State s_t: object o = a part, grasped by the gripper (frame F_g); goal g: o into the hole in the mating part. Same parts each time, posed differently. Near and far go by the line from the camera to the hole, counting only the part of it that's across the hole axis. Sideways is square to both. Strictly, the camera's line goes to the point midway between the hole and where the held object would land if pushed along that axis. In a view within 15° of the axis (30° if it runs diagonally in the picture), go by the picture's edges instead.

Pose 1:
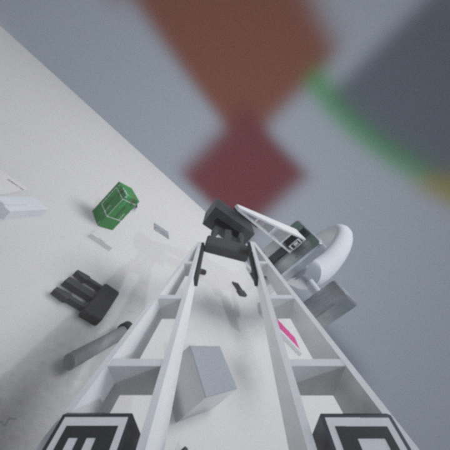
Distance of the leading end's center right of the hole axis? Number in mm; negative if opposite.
-0.9

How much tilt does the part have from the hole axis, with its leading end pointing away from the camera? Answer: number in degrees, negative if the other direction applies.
2

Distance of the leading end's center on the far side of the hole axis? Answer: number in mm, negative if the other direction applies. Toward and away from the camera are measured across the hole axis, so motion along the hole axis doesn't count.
1.7

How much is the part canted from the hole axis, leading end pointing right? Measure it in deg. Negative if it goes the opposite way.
2

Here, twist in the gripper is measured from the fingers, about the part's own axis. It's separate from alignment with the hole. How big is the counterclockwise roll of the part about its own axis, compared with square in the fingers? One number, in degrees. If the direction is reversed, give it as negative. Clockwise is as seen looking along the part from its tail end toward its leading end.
-15

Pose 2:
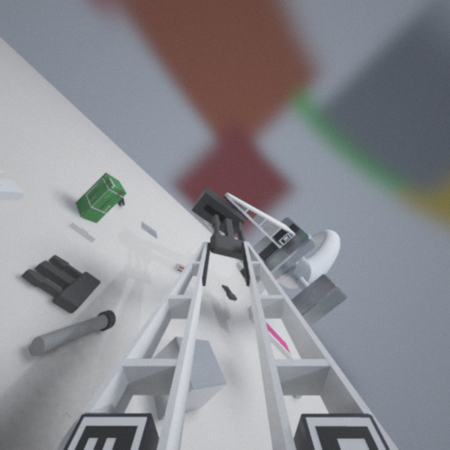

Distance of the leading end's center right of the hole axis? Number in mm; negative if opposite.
7.0

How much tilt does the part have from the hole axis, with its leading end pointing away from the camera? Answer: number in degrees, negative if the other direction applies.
-24

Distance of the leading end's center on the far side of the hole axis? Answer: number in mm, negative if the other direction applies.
3.0

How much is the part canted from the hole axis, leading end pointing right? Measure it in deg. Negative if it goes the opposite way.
-1

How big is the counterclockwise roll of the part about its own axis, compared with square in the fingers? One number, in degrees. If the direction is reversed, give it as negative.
-28

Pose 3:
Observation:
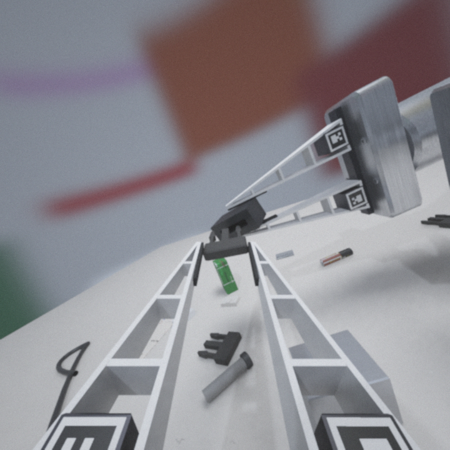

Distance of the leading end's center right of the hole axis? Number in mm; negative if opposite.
-4.0

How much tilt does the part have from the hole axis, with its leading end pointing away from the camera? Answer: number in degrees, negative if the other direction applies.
17

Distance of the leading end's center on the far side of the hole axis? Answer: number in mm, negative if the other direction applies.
3.7

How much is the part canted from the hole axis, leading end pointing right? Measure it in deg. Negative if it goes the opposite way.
-16

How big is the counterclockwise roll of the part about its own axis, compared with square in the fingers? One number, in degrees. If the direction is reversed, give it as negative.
13

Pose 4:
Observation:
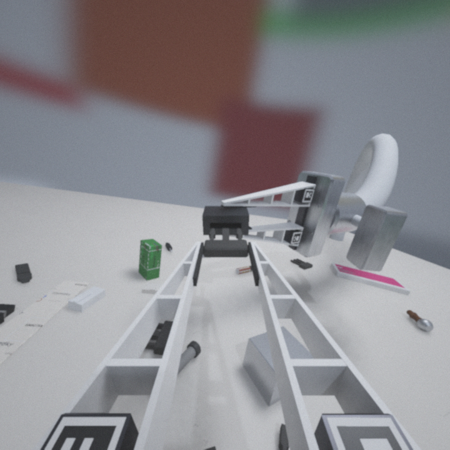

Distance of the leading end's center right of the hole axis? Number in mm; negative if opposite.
0.0

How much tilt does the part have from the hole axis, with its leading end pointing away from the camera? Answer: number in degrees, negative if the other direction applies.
0

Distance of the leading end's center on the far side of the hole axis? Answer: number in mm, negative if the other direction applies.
0.0

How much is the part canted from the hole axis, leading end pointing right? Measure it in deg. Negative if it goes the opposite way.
0

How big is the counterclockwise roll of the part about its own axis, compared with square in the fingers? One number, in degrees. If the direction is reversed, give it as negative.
0

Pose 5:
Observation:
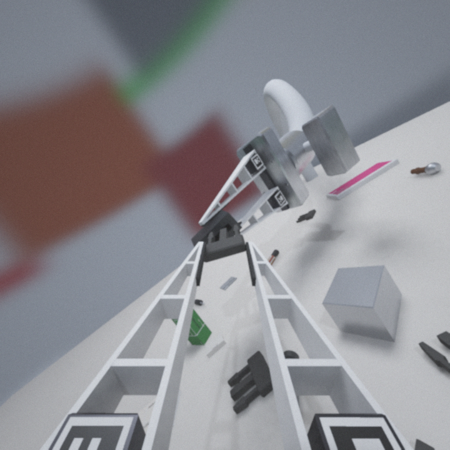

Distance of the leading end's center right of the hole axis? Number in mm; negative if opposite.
3.5

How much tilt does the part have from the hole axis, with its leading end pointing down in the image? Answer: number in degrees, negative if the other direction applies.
-14

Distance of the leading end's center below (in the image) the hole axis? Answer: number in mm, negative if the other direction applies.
-6.4

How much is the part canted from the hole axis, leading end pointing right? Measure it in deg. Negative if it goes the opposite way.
15

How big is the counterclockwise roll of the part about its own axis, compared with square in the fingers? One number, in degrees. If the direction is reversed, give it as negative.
19

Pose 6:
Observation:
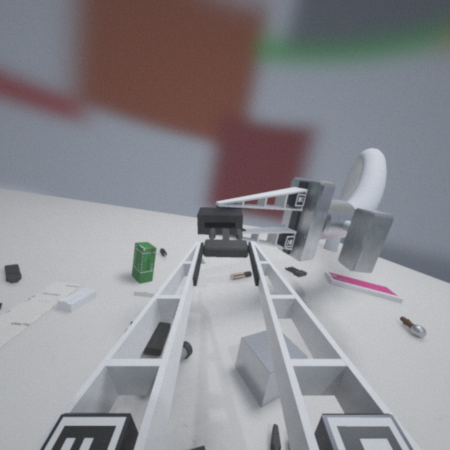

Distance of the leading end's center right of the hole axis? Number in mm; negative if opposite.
5.2

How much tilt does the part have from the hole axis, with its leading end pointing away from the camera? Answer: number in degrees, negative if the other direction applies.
-4

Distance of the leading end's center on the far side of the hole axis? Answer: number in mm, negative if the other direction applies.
-0.2

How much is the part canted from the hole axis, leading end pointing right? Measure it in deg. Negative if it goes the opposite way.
1

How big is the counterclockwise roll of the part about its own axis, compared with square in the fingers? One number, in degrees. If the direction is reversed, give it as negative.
-2

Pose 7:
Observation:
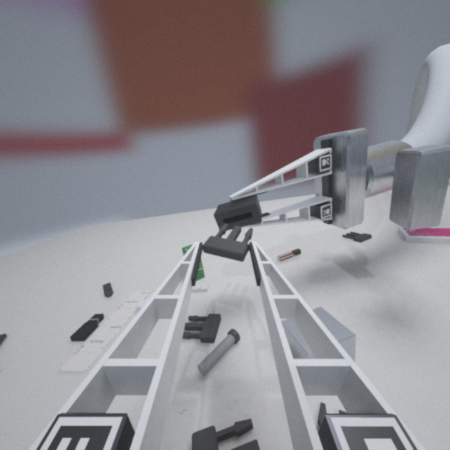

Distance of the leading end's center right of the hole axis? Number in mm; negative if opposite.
3.1

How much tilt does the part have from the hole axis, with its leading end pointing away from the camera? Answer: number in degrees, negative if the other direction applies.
-7

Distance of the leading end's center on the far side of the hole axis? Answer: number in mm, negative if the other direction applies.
-1.8

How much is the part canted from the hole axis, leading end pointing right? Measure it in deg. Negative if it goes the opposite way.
12

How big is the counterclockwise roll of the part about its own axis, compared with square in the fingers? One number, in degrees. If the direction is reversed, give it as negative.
2

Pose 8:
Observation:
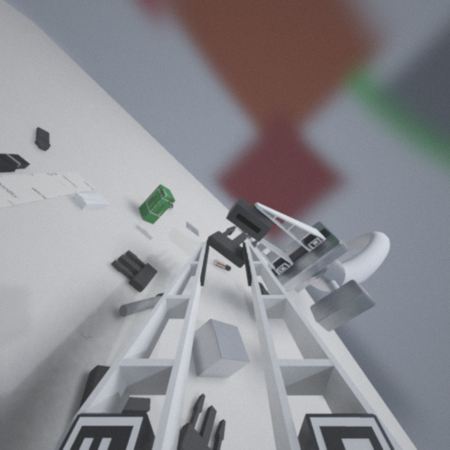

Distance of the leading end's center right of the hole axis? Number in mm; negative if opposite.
-1.9

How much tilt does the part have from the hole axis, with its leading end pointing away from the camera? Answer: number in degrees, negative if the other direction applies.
2

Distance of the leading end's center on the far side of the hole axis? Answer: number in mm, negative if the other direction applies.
-1.2

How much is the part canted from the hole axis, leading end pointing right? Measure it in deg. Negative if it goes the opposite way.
20

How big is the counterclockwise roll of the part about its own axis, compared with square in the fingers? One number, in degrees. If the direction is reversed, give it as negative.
-26
